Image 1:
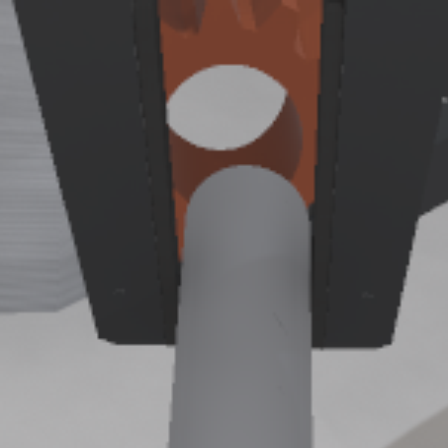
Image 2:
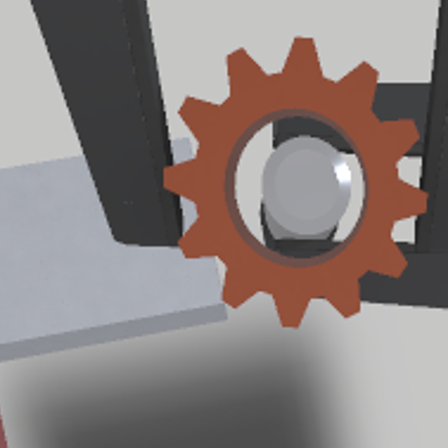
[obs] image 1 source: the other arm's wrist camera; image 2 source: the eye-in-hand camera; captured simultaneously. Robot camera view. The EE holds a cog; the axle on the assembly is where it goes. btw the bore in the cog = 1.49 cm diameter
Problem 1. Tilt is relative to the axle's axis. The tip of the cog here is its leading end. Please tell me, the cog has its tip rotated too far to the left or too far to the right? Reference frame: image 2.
Too far to the right.

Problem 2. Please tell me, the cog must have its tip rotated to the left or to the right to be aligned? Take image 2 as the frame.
To the left.

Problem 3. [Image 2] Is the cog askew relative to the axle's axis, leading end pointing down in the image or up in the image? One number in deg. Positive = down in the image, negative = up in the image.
-6

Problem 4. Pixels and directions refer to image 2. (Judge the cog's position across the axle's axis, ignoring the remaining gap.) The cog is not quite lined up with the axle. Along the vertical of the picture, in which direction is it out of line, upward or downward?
Downward

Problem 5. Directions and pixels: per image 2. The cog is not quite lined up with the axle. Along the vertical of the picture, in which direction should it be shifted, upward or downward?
Upward
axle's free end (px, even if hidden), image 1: (247, 217)
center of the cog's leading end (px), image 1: (230, 143)
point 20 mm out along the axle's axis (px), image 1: (251, 107)
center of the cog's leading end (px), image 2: (299, 189)
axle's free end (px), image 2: (306, 185)
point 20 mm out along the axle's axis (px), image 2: (311, 164)
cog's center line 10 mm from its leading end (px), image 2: (297, 190)
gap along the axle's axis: 15.3 mm
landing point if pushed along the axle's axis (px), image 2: (297, 202)
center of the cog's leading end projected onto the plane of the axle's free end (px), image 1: (226, 229)
